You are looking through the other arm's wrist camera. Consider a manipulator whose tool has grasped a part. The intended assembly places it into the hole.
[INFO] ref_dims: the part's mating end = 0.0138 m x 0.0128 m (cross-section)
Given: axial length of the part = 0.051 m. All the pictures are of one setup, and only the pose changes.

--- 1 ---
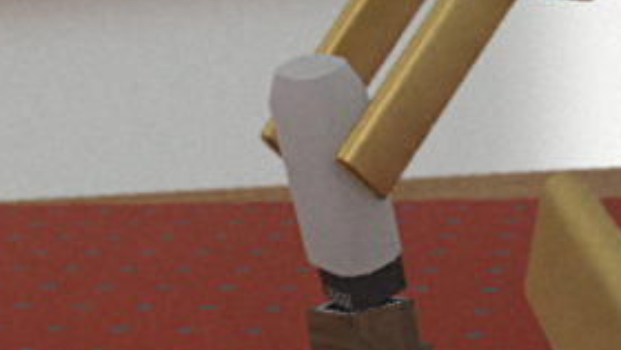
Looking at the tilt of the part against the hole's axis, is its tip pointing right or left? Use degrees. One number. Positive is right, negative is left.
5
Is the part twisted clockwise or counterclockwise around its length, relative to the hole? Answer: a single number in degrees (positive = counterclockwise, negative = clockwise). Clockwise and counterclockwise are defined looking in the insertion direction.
-1
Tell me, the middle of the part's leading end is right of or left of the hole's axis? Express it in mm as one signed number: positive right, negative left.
1.2
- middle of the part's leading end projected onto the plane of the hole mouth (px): [365, 304]
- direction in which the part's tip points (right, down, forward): [0.25, 0.85, 0.46]

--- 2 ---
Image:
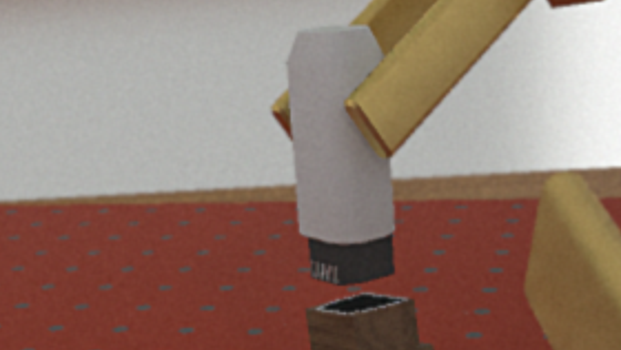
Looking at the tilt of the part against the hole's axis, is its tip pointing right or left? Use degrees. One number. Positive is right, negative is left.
-4
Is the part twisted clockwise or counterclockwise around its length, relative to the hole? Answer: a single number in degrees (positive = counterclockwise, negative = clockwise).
2
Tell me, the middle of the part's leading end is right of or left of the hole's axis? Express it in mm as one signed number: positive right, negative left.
-1.1
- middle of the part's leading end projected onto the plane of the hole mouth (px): [353, 306]
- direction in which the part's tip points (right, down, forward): [0.09, 0.96, 0.28]

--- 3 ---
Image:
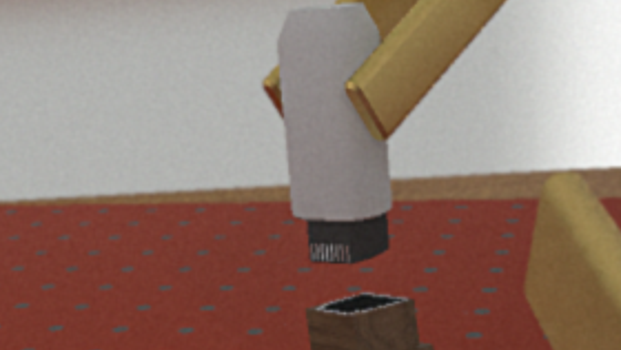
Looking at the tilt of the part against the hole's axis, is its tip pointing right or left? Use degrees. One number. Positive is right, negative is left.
-3
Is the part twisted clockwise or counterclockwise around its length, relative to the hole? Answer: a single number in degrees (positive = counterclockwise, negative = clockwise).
25
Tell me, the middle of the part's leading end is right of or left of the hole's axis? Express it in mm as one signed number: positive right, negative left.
-1.4
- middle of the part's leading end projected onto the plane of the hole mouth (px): [352, 307]
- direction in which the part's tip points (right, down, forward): [0.10, 0.96, 0.26]

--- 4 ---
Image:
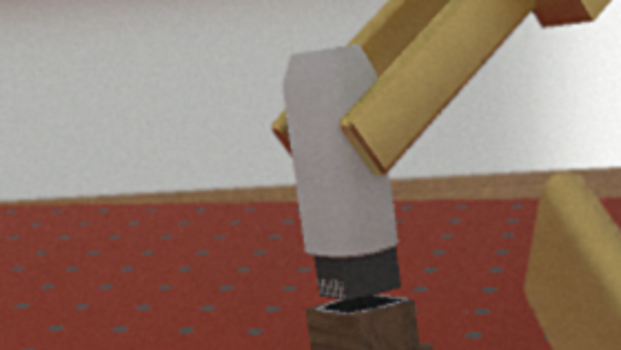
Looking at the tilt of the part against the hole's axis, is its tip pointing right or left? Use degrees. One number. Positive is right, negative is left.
0
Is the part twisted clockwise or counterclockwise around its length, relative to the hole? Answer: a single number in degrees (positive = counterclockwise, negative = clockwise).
0
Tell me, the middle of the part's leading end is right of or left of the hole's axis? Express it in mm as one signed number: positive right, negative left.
0.0
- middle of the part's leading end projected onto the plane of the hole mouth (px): [358, 303]
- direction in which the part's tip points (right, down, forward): [0.15, 0.97, 0.19]

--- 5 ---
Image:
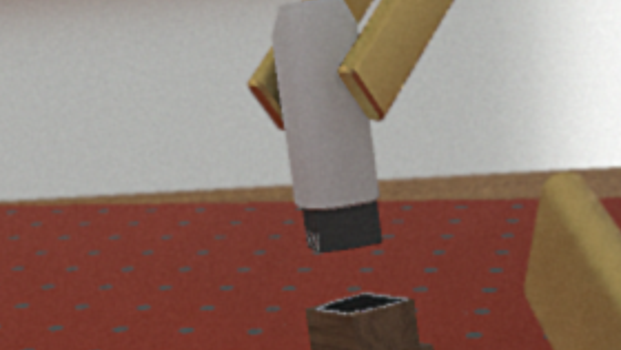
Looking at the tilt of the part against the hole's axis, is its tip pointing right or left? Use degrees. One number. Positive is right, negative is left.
0
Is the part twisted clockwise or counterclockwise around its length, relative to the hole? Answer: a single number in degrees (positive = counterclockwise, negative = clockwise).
-18
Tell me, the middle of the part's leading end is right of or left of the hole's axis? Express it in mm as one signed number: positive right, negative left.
-1.7
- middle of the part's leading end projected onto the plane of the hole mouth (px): [350, 303]
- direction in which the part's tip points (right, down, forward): [0.15, 0.97, 0.19]

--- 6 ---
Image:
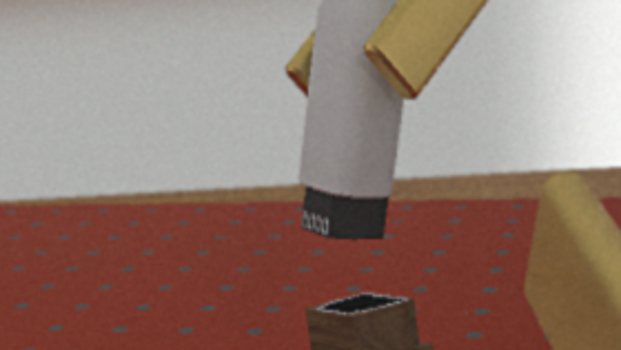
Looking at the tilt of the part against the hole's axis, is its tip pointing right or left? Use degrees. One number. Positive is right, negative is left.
-14
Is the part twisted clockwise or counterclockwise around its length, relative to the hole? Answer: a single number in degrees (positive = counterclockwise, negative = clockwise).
0
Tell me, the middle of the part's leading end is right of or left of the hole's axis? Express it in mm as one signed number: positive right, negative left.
-2.1
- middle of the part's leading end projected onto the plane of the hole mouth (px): [348, 305]
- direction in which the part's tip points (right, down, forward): [-0.10, 0.96, 0.24]

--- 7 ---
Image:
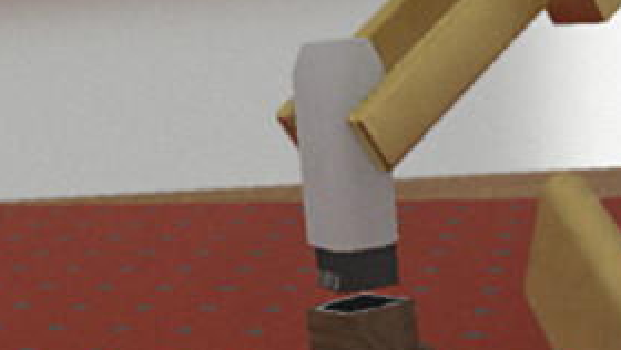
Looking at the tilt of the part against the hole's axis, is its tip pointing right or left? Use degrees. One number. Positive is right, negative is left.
-2
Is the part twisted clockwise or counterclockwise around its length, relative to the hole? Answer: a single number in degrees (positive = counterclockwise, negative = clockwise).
-7
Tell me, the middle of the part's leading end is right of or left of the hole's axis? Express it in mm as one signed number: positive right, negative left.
0.0
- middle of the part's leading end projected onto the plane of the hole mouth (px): [358, 303]
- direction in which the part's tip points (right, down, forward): [0.11, 0.97, 0.24]

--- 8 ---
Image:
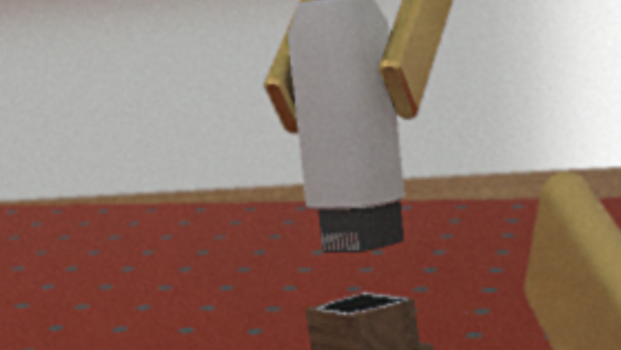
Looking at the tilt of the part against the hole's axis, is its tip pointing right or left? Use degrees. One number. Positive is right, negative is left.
-2
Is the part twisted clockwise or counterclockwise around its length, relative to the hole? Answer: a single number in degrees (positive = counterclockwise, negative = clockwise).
18
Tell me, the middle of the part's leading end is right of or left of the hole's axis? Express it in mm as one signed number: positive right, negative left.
1.7
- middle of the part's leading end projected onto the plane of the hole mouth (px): [367, 304]
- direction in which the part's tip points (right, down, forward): [0.12, 0.98, 0.18]
